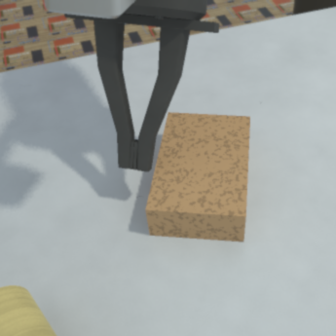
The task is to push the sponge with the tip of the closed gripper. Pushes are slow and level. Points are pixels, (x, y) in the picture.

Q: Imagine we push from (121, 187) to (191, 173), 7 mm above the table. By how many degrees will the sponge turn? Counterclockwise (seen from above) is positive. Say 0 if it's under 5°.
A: -25
